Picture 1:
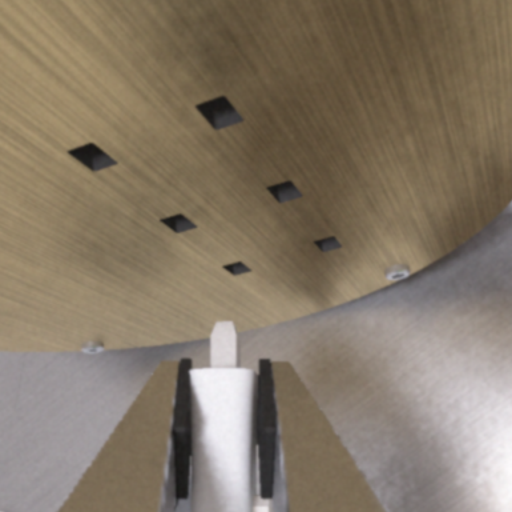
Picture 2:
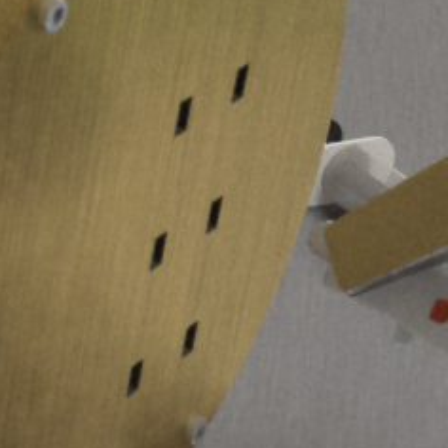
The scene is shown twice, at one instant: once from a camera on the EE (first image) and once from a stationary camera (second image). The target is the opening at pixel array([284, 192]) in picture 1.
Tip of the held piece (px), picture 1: (226, 324)
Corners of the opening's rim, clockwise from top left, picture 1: (265, 187), (290, 179), (303, 196), (279, 203)
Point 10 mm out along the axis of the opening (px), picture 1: (292, 238)
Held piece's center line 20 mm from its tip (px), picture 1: (225, 441)
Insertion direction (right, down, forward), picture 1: [-0.12, -0.94, 0.32]
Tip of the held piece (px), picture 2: (313, 231)
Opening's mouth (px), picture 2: (214, 215)
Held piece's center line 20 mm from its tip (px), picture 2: (394, 276)
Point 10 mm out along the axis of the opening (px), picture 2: (255, 231)
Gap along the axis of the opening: 27.2 mm
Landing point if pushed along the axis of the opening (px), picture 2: (197, 185)
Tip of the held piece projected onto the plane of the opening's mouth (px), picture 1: (210, 185)
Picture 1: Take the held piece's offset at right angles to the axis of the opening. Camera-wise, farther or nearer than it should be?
Nearer
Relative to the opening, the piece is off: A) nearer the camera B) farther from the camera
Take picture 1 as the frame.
A
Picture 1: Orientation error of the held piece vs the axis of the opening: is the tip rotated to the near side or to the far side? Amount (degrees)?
6.3° to the near side
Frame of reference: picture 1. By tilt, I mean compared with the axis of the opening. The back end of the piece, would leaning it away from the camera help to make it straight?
No
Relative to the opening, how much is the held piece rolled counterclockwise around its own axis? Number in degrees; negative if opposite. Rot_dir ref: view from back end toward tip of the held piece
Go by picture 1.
-16.7
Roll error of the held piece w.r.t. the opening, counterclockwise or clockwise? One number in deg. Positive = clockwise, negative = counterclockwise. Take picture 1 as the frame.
16.7
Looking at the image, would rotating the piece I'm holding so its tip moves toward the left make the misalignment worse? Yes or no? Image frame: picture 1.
No
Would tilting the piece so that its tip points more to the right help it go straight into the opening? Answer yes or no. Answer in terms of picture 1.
no
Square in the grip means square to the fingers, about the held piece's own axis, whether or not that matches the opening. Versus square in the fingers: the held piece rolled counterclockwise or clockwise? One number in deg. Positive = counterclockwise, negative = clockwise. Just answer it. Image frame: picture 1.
7.1
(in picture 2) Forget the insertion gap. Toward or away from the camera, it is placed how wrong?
Too much toward the camera
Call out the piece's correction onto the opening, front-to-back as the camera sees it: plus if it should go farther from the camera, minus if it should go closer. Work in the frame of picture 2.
+14.9 mm
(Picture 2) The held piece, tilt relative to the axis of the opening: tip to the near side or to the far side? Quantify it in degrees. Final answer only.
6.2° to the far side
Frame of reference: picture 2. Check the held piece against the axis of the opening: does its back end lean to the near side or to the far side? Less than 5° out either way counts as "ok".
Near side
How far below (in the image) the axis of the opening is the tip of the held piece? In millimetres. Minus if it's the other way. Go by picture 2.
-4.4
